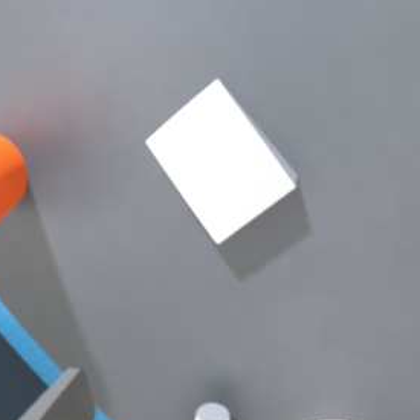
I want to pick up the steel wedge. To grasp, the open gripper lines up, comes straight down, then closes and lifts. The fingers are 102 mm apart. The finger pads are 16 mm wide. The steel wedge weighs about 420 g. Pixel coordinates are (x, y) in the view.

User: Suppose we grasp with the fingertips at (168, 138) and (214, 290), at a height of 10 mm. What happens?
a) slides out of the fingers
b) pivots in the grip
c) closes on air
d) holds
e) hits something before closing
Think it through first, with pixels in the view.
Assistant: Way in: clear.
The fingers overlap it by 7 mm from their tips.
They meet a corner or a slope.
That's too steep for friction to hold.
Answer: a
